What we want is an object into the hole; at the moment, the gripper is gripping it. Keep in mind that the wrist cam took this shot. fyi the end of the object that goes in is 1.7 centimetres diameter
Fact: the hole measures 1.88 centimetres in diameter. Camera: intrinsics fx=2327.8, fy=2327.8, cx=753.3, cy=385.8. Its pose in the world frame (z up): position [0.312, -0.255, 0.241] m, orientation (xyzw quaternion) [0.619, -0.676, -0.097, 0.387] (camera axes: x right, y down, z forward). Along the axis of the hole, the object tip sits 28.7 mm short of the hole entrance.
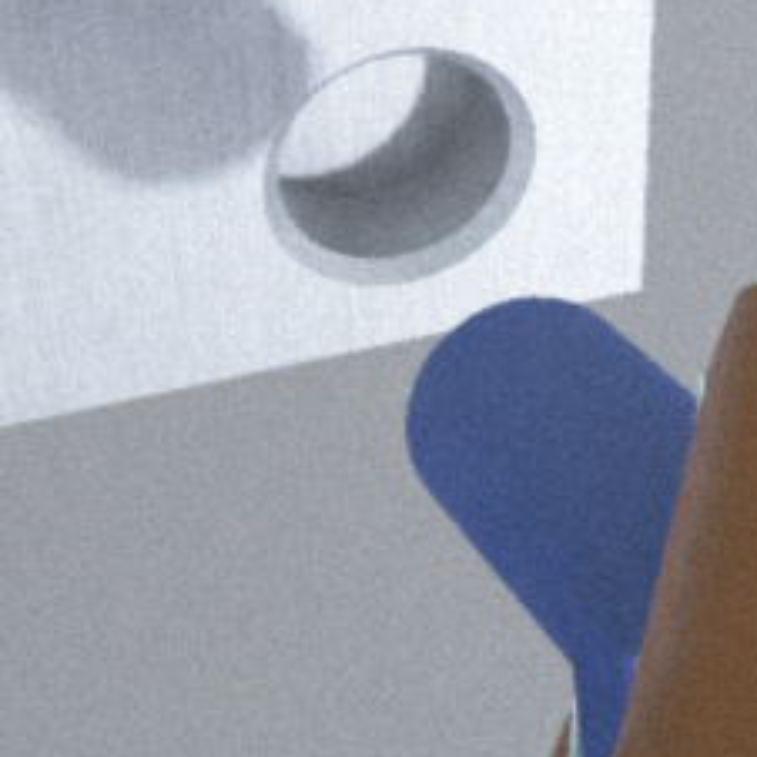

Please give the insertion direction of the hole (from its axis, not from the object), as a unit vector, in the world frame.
[0.00, 0.00, -1.00]
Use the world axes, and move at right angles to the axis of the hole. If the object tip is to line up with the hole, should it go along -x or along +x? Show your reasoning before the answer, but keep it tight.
Move right ≈ 0.7 mm, along [0.36, -0.93, 0.00]
Move to the far side ≈ -0.9 mm, along [-0.93, -0.36, 0.00]
x: 0.7 × 0.36 + -0.9 × -0.93 = 1.1 mm
Answer: +x
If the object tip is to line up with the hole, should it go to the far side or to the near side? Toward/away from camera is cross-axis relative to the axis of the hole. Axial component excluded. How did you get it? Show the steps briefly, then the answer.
Tip at [524, 412], hole at [402, 170]
Gap along the axis ≈ 28.7 mm
Pushed straight in, it lands at [399, 183]
Its miss has a component of 9.2 px to the far side
Scale that way ≈ 10.3 px/mm
Offset = 9.2 / 10.3 = 0.9 mm
Answer: near side
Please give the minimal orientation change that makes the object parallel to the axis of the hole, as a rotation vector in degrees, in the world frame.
[-2, -18, 0]
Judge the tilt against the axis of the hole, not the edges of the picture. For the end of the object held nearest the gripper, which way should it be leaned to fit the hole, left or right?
left
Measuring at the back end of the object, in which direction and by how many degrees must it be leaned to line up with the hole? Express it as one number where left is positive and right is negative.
+8°
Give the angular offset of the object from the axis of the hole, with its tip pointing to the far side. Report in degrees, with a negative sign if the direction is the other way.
16
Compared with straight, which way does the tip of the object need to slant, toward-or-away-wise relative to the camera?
Toward the camera
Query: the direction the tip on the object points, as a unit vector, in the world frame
[-0.31, 0.03, -0.95]
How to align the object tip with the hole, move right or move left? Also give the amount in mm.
right, 0.7 mm
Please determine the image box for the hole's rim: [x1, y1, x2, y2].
[283, 65, 516, 269]
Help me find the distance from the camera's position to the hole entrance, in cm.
18.2 cm
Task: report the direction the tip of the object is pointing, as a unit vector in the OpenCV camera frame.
[-0.43, -0.34, 0.84]
